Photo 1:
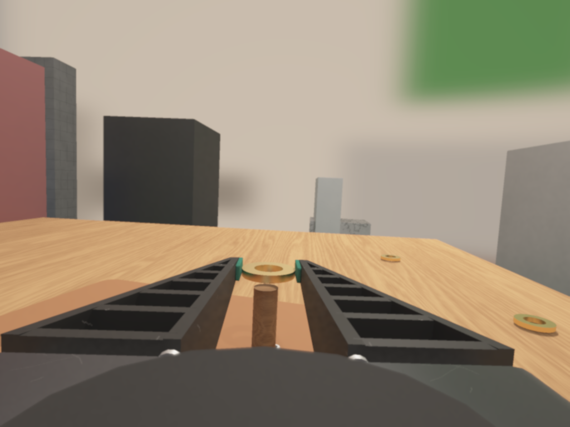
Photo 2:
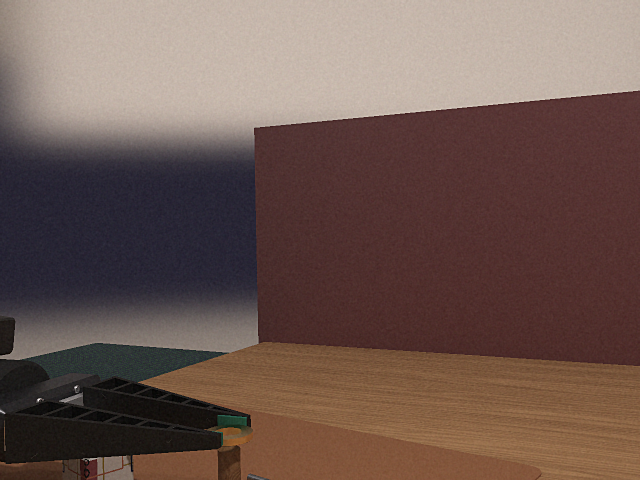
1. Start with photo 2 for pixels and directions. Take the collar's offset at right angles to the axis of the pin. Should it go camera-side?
No.
